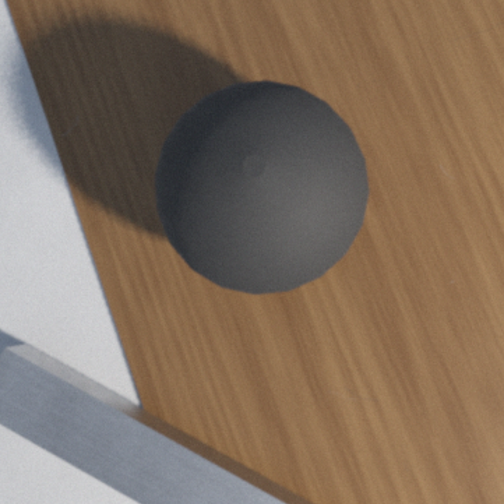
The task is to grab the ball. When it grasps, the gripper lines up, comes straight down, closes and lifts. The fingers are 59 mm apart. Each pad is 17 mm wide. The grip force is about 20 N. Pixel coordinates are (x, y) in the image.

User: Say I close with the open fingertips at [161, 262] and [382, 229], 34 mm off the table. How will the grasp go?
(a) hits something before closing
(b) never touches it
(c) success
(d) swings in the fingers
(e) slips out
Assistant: c
